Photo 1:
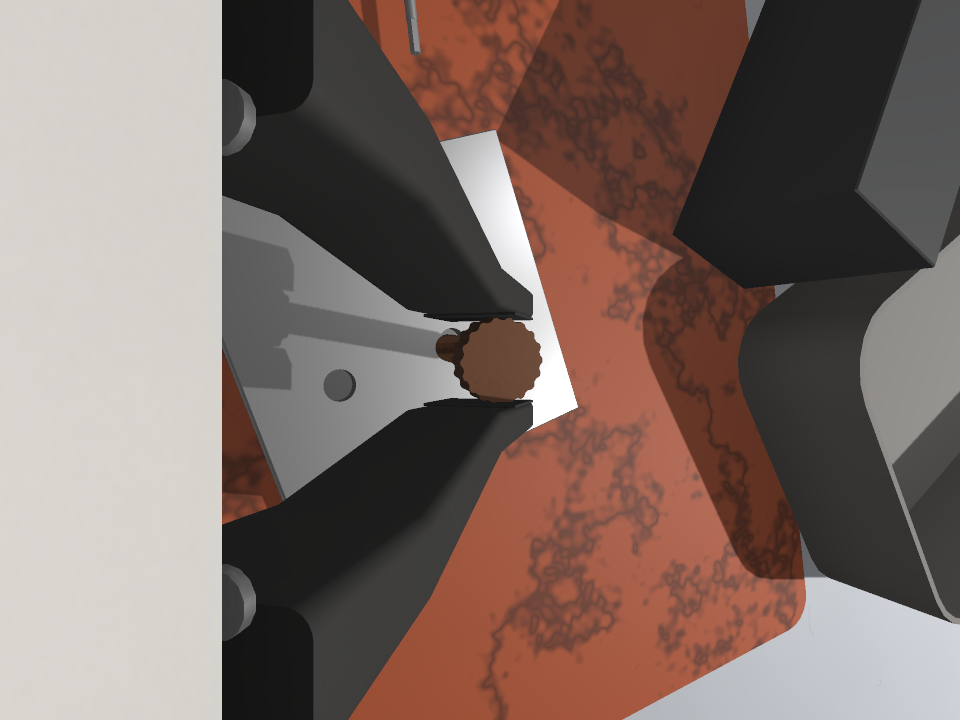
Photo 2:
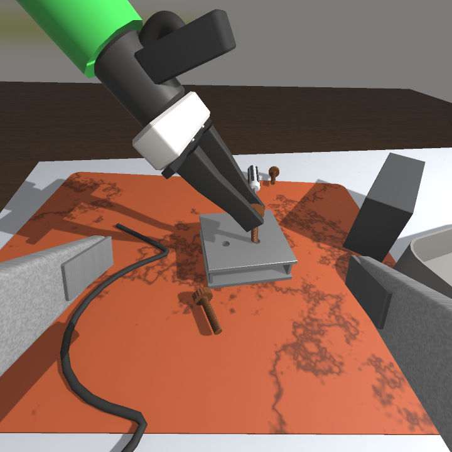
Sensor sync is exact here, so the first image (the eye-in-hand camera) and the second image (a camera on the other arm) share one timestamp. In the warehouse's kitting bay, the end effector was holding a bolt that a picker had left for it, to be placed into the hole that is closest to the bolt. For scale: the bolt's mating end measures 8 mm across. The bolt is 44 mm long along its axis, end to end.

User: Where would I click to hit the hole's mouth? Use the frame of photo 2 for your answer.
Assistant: (256, 241)

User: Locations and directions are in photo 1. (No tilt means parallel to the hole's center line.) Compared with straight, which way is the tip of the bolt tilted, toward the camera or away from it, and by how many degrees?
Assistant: Away from the camera, 6°

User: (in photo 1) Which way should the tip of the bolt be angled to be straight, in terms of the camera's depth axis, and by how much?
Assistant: Toward the camera, 6°

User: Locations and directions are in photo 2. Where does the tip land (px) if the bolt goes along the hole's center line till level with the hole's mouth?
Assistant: (254, 241)

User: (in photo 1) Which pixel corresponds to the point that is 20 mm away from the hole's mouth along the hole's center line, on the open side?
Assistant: (481, 342)

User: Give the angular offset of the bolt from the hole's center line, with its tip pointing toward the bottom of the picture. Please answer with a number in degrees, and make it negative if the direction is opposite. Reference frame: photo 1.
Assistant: -4

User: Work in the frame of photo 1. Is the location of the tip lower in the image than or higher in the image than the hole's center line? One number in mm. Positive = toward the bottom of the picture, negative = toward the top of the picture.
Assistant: 1.3

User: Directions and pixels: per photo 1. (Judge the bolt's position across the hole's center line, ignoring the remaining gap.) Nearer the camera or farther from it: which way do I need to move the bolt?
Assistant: Farther from it.

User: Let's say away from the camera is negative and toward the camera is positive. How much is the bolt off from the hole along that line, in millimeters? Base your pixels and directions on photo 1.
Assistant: +2.3 mm

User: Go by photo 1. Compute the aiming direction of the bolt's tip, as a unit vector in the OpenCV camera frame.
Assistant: [-0.32, -0.09, 0.94]

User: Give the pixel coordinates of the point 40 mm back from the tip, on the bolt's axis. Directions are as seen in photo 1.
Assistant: (496, 359)

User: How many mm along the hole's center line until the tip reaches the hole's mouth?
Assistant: 2.4 mm

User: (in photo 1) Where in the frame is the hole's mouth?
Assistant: (452, 343)

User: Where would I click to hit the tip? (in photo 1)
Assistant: (448, 347)

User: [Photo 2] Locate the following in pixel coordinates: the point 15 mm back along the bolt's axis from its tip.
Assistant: (254, 230)

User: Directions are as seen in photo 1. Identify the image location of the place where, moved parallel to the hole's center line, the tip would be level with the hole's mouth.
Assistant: (445, 347)

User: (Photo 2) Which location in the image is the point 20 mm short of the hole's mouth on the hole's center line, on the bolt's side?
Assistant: (258, 227)

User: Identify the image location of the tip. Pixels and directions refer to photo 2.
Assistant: (254, 239)

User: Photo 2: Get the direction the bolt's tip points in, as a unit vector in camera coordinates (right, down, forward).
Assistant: [0.06, 0.73, 0.68]
